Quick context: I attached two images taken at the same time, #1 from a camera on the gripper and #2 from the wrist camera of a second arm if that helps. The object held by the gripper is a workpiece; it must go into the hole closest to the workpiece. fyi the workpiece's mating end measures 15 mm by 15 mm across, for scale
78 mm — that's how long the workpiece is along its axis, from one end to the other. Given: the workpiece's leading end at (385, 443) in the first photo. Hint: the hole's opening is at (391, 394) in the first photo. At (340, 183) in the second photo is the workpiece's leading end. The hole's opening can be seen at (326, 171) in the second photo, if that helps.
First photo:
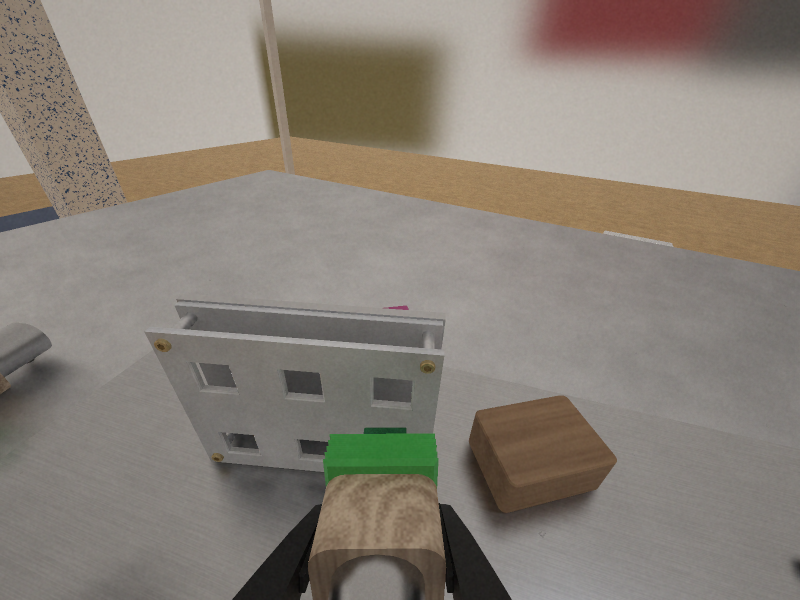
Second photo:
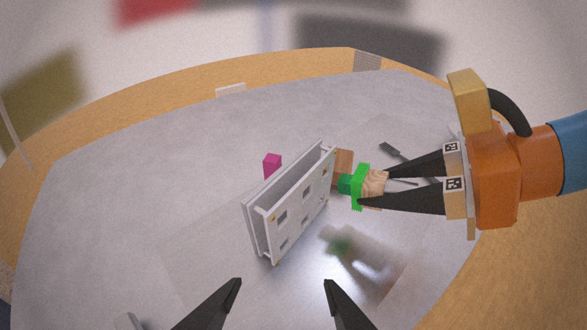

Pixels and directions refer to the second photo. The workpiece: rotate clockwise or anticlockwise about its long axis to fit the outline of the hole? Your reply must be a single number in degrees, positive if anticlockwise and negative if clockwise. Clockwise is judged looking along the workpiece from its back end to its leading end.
-3

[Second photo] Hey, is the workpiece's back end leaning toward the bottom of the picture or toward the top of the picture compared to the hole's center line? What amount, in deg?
up, 13°

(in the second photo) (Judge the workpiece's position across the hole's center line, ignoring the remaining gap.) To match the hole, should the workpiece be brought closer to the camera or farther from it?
Closer

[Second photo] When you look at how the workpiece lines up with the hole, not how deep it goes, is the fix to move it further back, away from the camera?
No

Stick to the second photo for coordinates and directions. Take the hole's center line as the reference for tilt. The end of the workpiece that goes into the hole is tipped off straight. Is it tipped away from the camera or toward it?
away

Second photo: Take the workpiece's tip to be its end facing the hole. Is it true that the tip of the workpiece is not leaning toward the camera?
Yes

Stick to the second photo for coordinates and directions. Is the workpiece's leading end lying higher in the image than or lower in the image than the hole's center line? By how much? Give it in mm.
lower, 5.2 mm

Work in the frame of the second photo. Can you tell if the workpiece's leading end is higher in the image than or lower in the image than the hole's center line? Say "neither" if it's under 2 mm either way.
lower
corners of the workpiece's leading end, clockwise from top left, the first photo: (365, 427), (405, 427), (405, 458), (367, 458)
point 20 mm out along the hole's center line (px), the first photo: (385, 439)
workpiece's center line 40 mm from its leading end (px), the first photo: (380, 560)
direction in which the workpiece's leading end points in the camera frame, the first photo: [-0.01, -0.36, 0.93]
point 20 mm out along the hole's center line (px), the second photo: (344, 179)
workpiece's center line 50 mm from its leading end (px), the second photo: (388, 192)
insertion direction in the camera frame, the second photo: [-0.82, -0.37, 0.44]
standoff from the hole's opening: 17.0 mm
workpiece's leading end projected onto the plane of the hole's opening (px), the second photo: (325, 176)
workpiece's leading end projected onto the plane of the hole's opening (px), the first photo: (390, 405)
